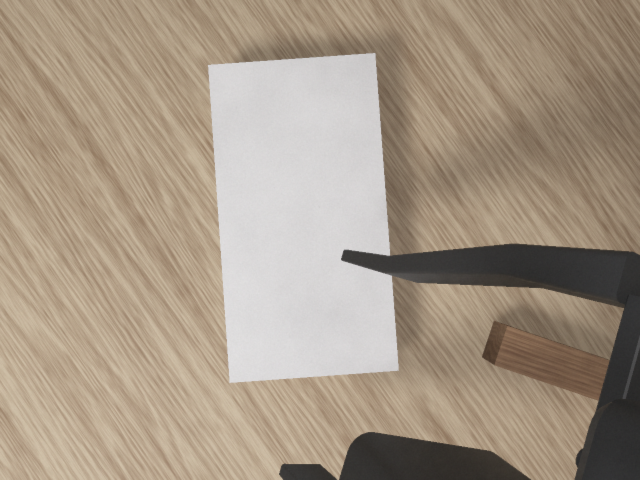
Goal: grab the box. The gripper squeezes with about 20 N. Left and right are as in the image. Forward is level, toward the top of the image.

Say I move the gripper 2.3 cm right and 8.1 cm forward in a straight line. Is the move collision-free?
Yes
